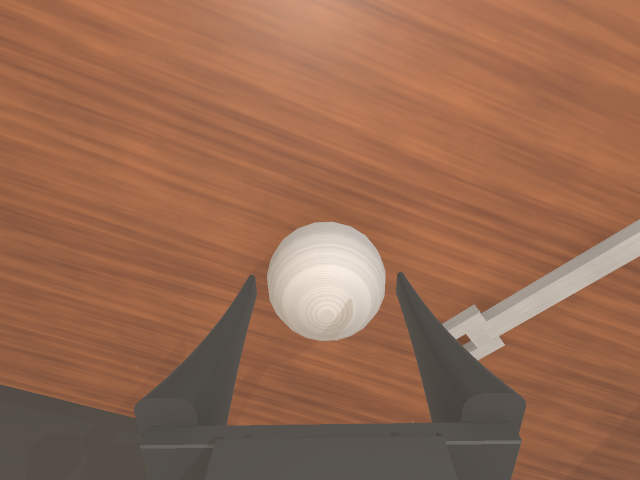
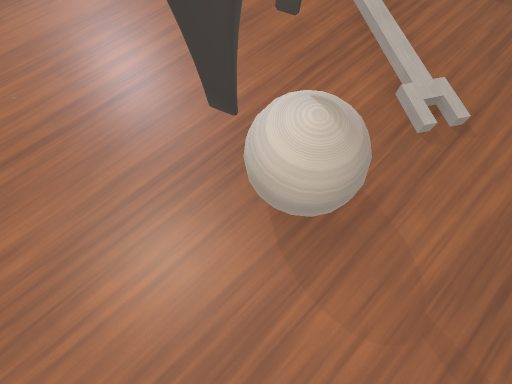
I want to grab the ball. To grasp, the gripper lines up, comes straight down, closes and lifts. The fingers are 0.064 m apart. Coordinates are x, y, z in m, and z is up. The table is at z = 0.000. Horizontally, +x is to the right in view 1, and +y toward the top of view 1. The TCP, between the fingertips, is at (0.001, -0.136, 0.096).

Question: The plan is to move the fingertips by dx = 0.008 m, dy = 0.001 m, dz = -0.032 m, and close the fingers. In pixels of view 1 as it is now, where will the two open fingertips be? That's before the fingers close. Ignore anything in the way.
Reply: (281, 251) and (401, 249)

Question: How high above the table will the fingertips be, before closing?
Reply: 0.064 m

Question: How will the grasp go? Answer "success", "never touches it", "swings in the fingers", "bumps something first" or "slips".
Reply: never touches it
